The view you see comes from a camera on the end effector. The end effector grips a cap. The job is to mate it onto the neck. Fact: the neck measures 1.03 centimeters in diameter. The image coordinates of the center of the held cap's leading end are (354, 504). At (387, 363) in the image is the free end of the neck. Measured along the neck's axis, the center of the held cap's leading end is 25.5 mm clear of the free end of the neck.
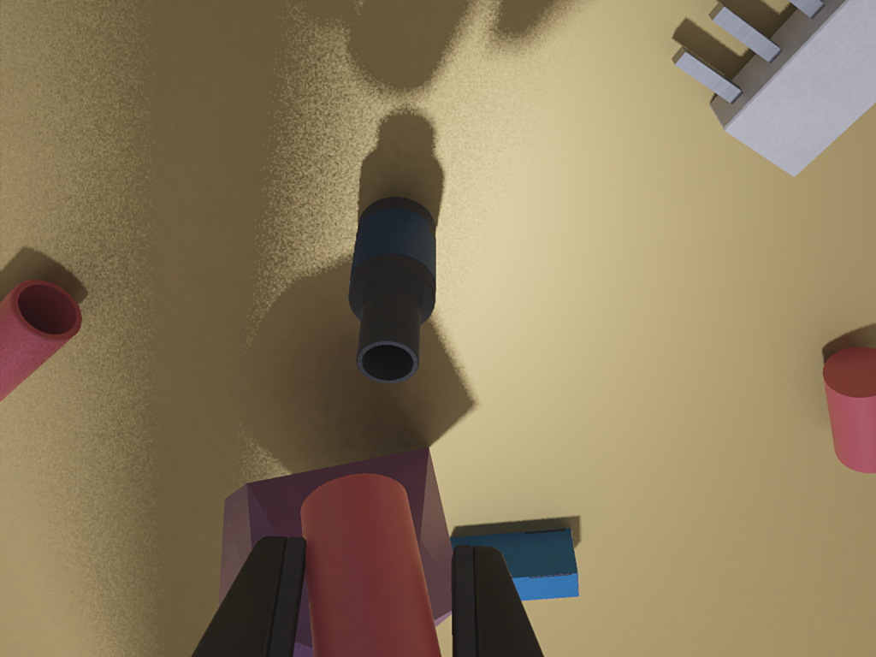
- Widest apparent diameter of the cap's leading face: 107 px
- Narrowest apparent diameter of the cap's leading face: 58 px
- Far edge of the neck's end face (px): (385, 384)
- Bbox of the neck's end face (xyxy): [356, 340, 419, 384]
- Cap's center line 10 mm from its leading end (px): (364, 571)
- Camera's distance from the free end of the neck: 11.6 cm
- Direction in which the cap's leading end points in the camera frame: [-0.21, -0.69, 0.70]
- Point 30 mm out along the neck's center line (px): (376, 528)
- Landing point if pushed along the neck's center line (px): (367, 368)

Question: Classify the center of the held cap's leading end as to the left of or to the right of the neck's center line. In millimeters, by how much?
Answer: Left, 3.2 mm

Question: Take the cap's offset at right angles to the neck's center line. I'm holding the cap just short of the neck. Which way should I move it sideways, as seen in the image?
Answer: Right.

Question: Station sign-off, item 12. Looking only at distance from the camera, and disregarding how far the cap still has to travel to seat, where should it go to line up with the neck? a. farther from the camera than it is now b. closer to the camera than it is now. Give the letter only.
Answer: b

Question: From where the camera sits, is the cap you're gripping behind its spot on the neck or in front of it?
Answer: Behind

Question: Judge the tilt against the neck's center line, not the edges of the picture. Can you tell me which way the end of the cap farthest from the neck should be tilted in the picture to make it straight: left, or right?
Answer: Left

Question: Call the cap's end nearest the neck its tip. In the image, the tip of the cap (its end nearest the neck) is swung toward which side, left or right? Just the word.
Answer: left
